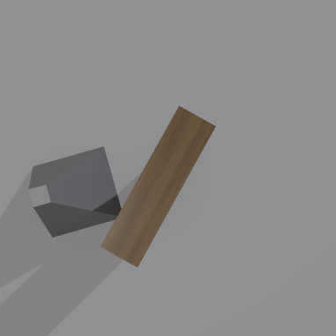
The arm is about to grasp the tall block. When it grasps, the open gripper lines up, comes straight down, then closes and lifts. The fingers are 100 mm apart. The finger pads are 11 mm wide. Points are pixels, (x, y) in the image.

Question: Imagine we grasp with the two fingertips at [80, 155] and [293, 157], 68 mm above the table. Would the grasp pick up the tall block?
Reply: Yes
